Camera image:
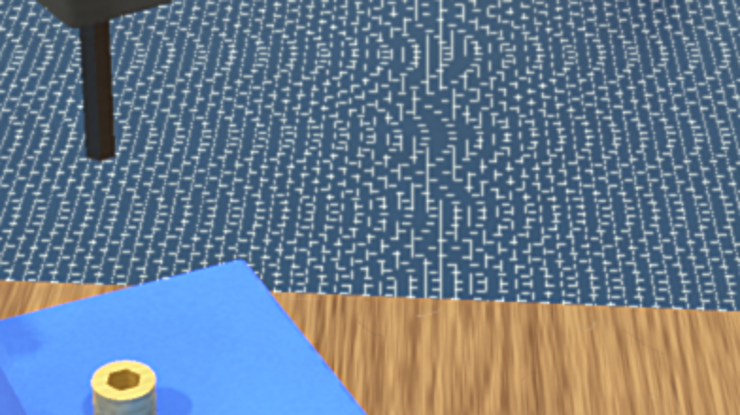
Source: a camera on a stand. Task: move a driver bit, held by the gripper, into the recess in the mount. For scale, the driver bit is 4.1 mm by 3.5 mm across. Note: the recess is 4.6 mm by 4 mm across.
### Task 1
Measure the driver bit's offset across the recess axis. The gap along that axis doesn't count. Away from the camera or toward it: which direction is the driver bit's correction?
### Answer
Toward the camera.

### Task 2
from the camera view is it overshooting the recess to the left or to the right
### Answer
to the left

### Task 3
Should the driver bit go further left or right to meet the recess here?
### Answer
right

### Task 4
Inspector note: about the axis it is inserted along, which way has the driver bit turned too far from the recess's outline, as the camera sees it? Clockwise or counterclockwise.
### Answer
counterclockwise
